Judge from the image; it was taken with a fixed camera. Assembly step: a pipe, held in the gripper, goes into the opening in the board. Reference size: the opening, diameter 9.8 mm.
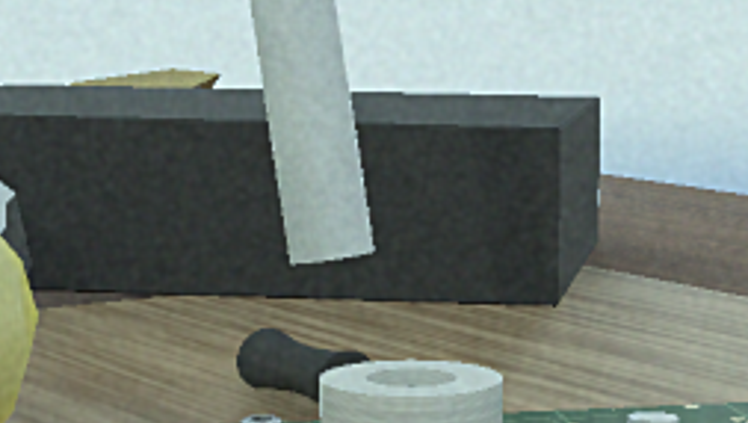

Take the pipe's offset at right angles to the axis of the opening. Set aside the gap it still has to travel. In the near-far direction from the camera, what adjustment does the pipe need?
Move it nearer the camera.

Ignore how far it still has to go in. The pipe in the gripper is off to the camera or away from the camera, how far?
Away from the camera, 5.4 mm.

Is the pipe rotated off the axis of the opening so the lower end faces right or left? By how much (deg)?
9 degrees right

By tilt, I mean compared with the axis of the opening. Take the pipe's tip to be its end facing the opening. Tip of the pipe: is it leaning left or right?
Right.

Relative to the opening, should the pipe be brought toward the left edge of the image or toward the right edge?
It should be brought toward the right edge.

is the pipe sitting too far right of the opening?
no

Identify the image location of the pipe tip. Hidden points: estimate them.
[332, 257]

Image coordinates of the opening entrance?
[411, 377]

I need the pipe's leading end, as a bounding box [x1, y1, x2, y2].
[290, 250, 373, 264]

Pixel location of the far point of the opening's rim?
[410, 368]

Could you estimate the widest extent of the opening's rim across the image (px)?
92

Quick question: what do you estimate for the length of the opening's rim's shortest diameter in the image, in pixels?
18

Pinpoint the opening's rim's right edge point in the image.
[457, 377]

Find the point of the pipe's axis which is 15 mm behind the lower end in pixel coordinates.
[310, 118]

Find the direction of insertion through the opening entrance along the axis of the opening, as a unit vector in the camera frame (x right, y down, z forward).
[-0.02, 0.99, 0.17]

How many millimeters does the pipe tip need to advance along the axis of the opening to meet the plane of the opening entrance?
12.1 mm

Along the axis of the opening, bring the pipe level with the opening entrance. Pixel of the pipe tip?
[332, 367]

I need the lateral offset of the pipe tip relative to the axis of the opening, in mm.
10.0
